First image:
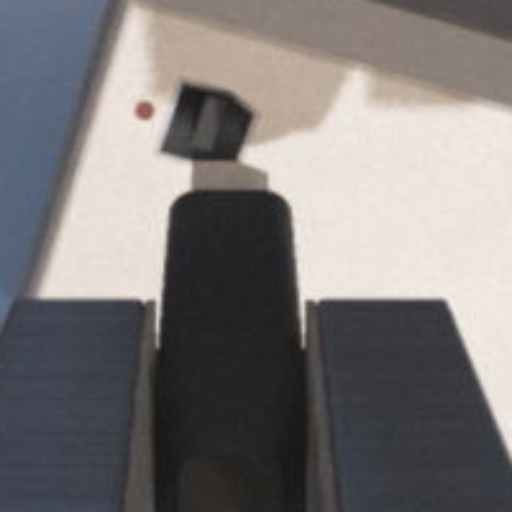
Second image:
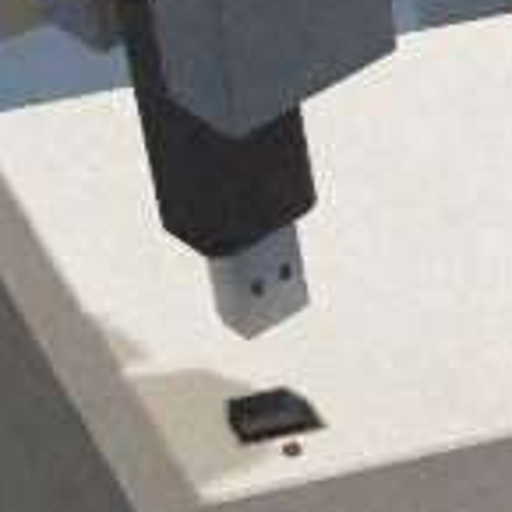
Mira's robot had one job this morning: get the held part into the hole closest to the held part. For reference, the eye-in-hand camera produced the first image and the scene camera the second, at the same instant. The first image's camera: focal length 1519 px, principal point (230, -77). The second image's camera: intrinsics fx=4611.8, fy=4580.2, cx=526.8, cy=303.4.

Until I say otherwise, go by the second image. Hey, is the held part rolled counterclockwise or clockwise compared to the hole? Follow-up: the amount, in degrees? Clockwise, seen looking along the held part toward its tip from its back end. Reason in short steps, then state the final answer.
Across its tip, its midline runs from (227, 328) to (289, 292)
Matched to the hole, that would run from (221, 322) to (295, 297)
So it's rolled about 17° counterclockwise
Answer: Counterclockwise, 17°
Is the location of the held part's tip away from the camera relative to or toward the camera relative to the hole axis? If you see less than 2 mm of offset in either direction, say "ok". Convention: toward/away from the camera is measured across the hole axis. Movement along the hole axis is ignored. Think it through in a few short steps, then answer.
The second image: tip at (258, 310), hole at (269, 415)
The first image: tip at (230, 198), hole at (208, 128)
Let g be the gap along the axis, d the offset away from the second image's camera, and s the offset to the right in the second image
s ≈ -0.9 mm
In the second image it looks 10.7 mm out along the axis: 0.82 g + 0.58 d = 10.7
In the first image it looks 2.8 mm across the axis (right is positive): 0.86 d - 0.52 s = 2.8
Solving: g = 11.1 mm, d = 2.7 mm
Answer: Away
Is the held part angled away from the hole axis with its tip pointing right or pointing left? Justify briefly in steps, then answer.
Tip at (258, 310)
20 mm back along its center line: (227, 151)
If it were straight, that would be at (255, 143)
The difference has a component of 27.7 px left
At about 10.15 px/mm, that's 27.7 / 10.15 = 2.7 mm
Its back end leans asin(2.7 / 20) = 8° that way, so its tip points right
Answer: Right
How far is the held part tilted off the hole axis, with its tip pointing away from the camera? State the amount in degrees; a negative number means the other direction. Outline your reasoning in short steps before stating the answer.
If it were straight, the held part would be seen about 56° from end-on
It's seen about 53° from end-on
Its back end leans 56 - 53 = 3° toward the camera, so its tip points away from the camera
Answer: 3
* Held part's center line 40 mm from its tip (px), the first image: (230, 452)
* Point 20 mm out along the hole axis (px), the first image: (196, 245)
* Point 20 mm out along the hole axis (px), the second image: (266, 252)
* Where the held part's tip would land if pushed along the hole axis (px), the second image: (260, 400)
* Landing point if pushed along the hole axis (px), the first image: (234, 135)
